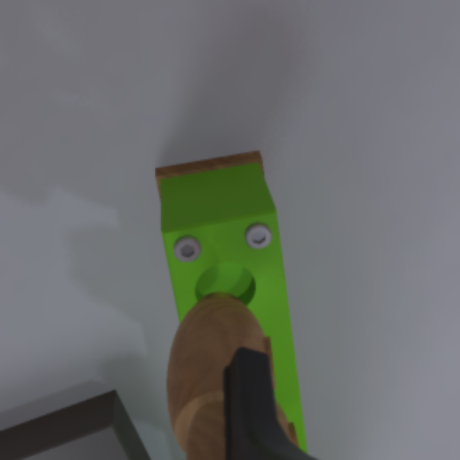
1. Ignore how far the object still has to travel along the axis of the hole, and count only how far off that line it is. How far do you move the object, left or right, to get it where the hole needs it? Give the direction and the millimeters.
3 mm right
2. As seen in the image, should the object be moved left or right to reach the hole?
Right
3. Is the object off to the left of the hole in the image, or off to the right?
It's off to the left.
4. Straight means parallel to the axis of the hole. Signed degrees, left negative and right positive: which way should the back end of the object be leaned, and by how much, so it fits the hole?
+4°
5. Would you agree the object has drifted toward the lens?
No
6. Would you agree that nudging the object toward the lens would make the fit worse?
No
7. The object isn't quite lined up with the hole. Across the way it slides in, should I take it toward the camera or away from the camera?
toward
